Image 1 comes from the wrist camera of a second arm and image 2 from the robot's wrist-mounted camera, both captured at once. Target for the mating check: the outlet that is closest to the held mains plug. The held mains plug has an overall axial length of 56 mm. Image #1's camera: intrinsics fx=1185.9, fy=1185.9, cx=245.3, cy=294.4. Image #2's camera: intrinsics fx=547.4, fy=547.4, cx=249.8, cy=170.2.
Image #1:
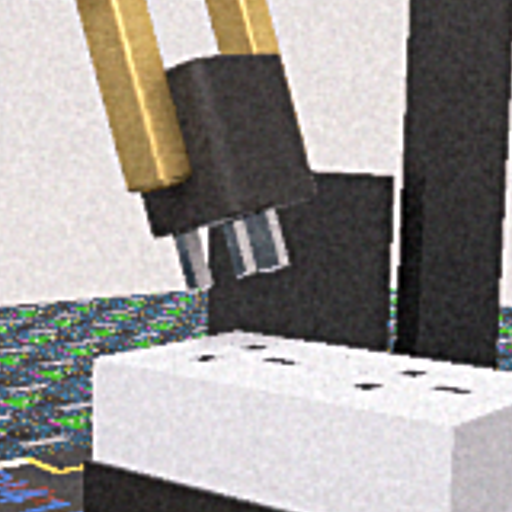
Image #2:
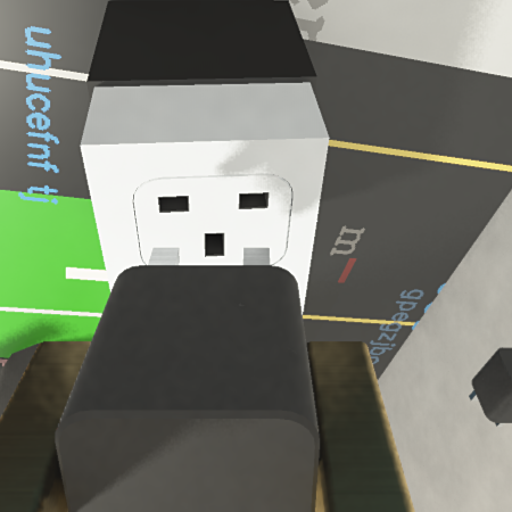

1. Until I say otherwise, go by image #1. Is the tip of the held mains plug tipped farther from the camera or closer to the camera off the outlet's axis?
closer
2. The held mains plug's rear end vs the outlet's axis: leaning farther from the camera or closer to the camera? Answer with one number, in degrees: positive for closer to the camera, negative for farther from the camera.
-5
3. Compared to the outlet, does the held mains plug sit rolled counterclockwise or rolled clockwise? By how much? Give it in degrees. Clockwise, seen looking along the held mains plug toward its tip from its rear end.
1° counterclockwise
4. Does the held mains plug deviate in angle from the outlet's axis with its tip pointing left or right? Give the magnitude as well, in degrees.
17° right
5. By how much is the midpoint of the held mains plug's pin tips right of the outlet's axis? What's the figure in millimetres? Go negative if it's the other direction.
-2.4
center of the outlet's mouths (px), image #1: (258, 357)
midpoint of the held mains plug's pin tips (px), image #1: (251, 274)
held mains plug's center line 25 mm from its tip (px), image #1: (227, 185)
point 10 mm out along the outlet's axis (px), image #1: (259, 321)
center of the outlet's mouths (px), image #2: (214, 227)
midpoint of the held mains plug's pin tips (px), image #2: (212, 285)
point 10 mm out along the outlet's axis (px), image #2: (215, 253)
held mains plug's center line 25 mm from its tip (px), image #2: (205, 355)
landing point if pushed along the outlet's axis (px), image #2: (209, 222)
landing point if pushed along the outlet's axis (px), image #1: (249, 357)
